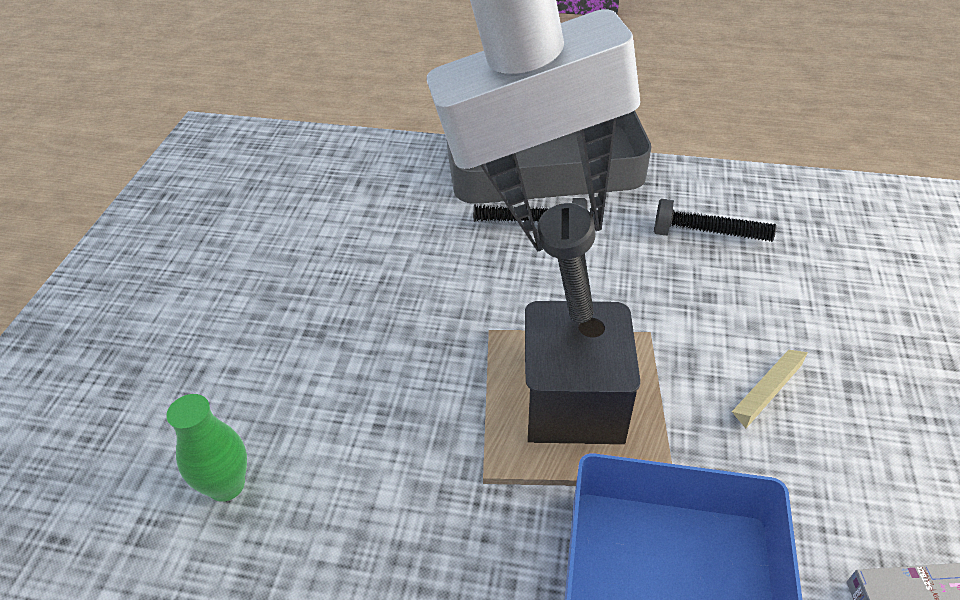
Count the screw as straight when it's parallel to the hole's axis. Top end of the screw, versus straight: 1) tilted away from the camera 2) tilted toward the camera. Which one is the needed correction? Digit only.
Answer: 1
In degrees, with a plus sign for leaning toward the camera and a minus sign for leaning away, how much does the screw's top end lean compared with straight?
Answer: +14°
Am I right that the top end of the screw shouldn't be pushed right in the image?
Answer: No
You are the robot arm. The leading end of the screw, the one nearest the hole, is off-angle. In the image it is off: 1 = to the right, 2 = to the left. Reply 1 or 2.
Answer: 1
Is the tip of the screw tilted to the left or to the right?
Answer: The tip is tilted to the right.
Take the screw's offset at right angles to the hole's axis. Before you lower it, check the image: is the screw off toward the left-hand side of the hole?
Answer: Yes
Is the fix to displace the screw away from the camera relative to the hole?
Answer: No
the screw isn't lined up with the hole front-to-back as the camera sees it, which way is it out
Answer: back, away from the camera
